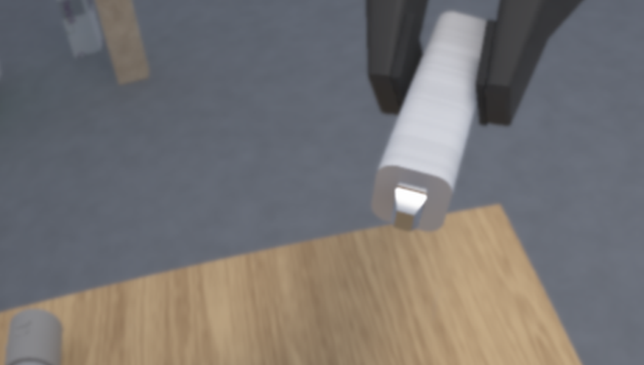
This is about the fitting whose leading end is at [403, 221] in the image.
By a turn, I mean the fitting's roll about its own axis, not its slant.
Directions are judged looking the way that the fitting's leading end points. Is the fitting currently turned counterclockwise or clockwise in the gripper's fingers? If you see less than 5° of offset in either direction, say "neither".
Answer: Counterclockwise
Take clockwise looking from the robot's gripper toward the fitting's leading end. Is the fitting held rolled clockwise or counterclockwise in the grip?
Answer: Counterclockwise
